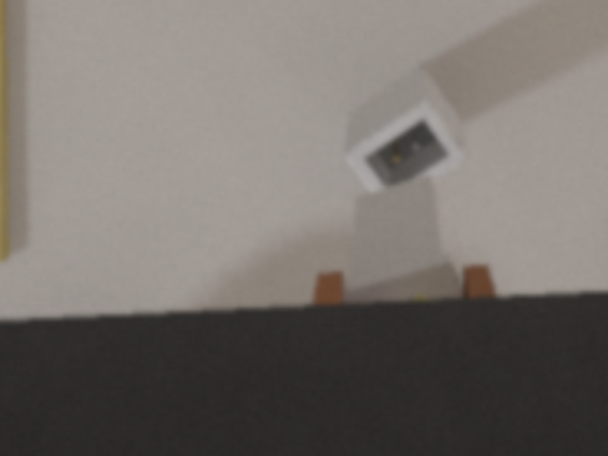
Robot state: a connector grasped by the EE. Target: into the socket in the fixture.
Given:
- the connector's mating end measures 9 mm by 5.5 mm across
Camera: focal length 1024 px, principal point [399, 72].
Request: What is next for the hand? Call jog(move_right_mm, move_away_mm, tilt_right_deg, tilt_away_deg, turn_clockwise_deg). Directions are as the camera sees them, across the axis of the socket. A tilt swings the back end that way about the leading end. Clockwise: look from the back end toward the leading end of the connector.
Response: jog(1.2, -0.4, 0, 0, -17)
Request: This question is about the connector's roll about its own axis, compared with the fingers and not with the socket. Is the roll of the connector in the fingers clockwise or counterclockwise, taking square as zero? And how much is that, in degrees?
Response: counterclockwise, 14°
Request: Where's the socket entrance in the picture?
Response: [406, 156]
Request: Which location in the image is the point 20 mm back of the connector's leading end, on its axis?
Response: [403, 277]
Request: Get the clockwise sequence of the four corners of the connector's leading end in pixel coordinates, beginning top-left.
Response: [355, 195], [430, 173], [444, 216], [370, 238]
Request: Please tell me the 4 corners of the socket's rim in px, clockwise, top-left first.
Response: [363, 158], [423, 118], [450, 155], [389, 195]
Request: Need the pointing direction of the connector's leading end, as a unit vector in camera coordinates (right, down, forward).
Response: [-0.02, -0.21, 0.98]
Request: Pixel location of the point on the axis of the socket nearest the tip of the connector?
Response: [410, 202]
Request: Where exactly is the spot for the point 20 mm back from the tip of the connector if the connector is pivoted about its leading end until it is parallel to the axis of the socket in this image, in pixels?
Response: [403, 277]
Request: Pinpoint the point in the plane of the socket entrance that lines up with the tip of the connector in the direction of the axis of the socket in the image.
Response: [398, 160]
